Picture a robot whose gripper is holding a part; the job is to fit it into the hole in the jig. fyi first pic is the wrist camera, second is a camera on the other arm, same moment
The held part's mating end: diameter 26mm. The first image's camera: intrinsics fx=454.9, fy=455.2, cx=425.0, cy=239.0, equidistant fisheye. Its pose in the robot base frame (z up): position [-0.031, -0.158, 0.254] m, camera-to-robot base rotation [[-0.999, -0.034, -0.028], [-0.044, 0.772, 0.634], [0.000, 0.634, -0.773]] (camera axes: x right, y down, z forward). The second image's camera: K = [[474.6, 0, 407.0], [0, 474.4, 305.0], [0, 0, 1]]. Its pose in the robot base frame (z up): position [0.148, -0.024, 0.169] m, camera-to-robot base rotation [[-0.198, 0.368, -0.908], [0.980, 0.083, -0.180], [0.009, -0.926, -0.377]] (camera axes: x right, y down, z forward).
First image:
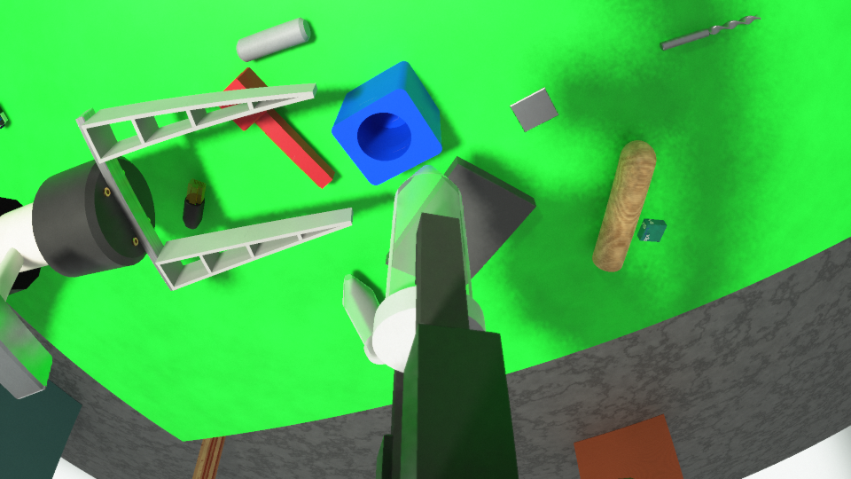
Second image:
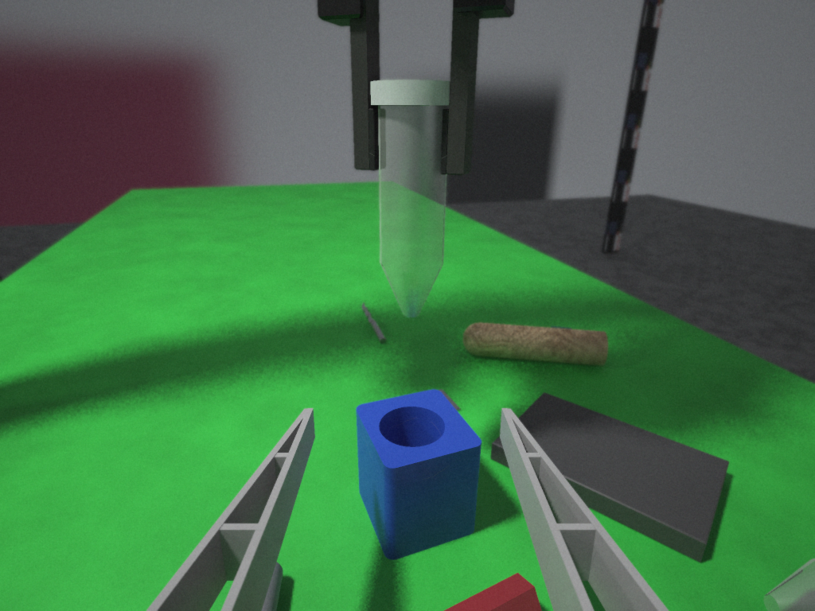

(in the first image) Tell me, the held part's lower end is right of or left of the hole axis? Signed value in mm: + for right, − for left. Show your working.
Tip at [428, 171], hole at [384, 137]
Gap along the axis ≈ 41.1 mm
Pushed straight in, it lands at [427, 129]
Its miss has a component of 42.7 px right
Scale that way ≈ 1.98 px/mm
Offset = 42.7 / 1.98 = 21.6 mm
Answer: 21.6

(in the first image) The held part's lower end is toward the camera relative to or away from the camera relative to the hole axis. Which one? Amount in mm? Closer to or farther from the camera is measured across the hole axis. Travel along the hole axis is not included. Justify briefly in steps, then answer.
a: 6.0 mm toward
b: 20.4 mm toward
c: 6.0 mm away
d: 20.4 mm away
The first image: tip at [428, 171], hole at [384, 137]
The second image: tip at [411, 314], hole at [412, 425]
Let g be the gap along the axis, d the offset away from the first image's camera, and s the offset to the right in the first image
s ≈ 21.5 mm
In the first image it looks 11.1 mm out along the axis: 0.45 g + 0.89 d - 0.09 s = 11.1
In the second image it looks 46.4 mm out along the axis: 0.81 g - 0.14 d + 0.58 s = 46.4
Solving: g = 40.9 mm, d = -6.0 mm
Answer: a

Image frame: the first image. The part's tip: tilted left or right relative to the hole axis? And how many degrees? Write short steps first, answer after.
Tip at [428, 171]
30 mm back along its center line: [428, 212]
If it were straight, that would be at [428, 212]
The difference has a component of 0.0 px left
At about 2.69 px/mm, that's 0.0 / 2.69 = 0.0 mm
Its tail end leans asin(0.0 / 30) = 0° that way
Answer: 0°

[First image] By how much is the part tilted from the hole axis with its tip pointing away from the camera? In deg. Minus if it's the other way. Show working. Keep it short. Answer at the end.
If it were straight, the part would be seen about 31° from end-on
It's seen about 31° from end-on
Its tail end leans 31 - 31 = 0°
Answer: 0

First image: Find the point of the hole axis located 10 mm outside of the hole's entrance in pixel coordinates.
[382, 146]

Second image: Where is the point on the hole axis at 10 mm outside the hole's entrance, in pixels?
[412, 405]

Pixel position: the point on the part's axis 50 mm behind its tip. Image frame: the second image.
[412, 197]

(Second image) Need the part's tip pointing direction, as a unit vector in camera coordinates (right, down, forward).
[-0.01, 0.93, 0.38]

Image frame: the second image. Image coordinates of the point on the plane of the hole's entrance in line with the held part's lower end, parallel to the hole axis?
[410, 395]
